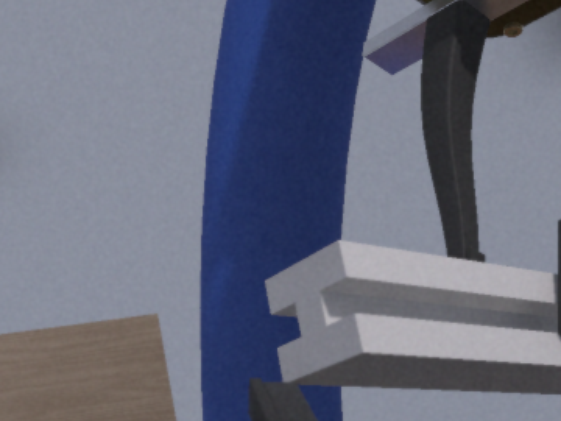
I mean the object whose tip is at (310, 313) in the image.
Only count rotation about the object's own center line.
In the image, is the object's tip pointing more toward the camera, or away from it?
toward
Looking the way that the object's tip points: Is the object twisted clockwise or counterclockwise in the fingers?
clockwise
